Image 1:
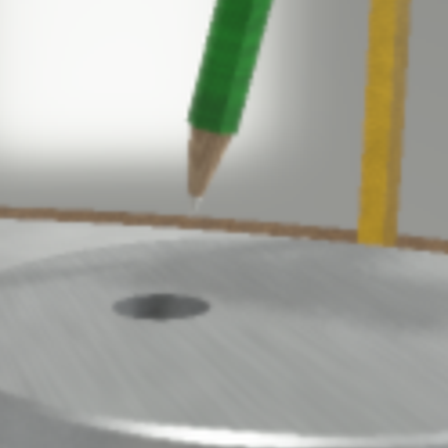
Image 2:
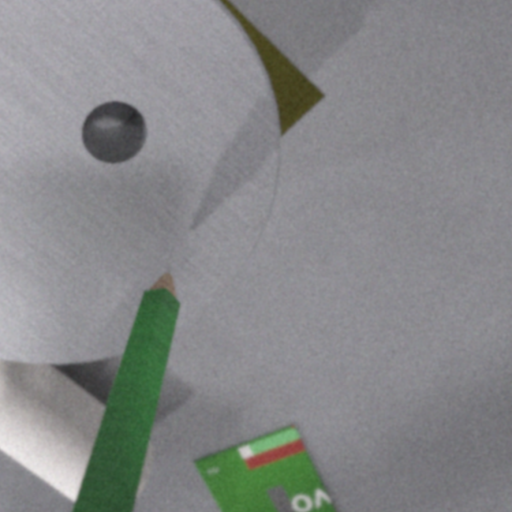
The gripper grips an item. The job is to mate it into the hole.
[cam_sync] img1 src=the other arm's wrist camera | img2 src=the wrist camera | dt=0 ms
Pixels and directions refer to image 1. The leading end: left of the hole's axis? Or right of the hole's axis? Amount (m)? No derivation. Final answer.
0.004 m right
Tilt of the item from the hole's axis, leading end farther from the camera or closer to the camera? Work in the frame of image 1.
farther
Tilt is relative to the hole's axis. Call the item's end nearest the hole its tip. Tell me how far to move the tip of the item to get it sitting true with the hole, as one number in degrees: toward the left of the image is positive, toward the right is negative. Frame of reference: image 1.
-12°
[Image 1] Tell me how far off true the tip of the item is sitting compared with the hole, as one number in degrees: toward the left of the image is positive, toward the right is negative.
12°
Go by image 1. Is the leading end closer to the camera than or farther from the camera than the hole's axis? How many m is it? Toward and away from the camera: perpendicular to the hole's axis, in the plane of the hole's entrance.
0.032 m farther
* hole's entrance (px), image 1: (161, 306)
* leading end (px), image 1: (190, 216)
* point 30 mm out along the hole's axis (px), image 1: (162, 101)
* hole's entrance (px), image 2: (114, 132)
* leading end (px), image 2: (169, 270)
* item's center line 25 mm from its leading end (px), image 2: (153, 327)
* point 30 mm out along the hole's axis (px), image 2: (124, 183)
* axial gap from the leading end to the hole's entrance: 0.008 m
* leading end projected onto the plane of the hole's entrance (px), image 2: (165, 254)
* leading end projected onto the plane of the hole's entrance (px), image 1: (189, 258)
